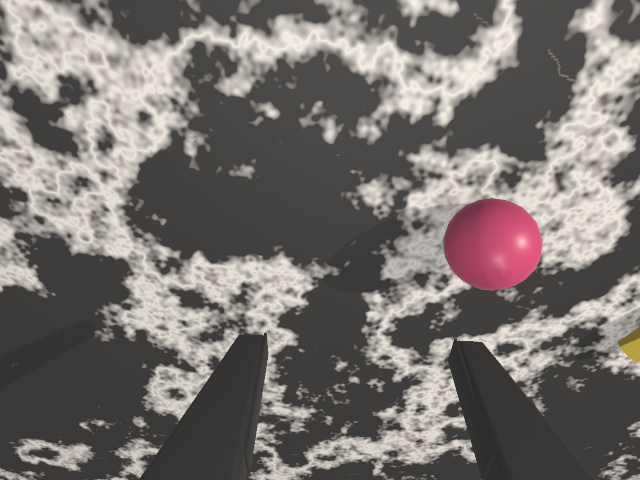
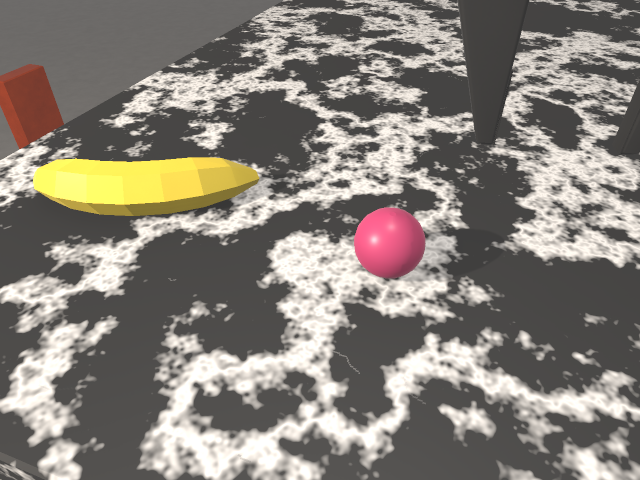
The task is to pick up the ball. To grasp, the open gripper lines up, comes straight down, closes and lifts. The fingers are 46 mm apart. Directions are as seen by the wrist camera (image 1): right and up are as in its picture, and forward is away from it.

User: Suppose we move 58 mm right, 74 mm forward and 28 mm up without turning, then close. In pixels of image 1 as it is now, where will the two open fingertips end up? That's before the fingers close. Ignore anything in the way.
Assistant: (424, 235) and (531, 238)

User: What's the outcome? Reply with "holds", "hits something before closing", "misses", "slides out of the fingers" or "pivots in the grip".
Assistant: holds

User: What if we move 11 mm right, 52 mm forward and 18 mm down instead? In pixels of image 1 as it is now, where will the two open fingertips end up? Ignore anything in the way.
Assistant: (313, 356) and (435, 360)

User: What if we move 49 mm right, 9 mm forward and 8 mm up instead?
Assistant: (450, 307) and (618, 312)

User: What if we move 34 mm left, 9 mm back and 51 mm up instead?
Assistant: (117, 133) and (316, 139)

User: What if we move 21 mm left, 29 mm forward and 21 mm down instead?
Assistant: (211, 388) and (355, 393)

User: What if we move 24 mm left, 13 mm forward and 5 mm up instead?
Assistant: (186, 316) and (350, 321)

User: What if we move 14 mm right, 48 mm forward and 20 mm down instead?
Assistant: (322, 366) and (448, 370)

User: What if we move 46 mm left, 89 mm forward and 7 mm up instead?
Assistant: (191, 280) and (290, 283)
